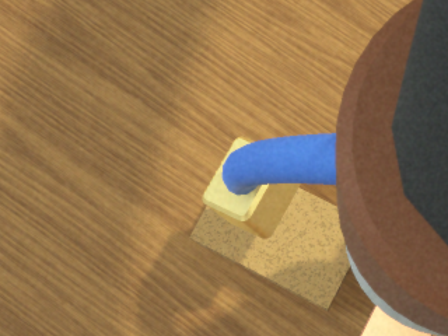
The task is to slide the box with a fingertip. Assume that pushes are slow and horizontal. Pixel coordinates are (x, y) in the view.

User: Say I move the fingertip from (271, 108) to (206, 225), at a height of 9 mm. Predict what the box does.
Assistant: It slides, and turns counterclockwise by about 45° (seen from above).
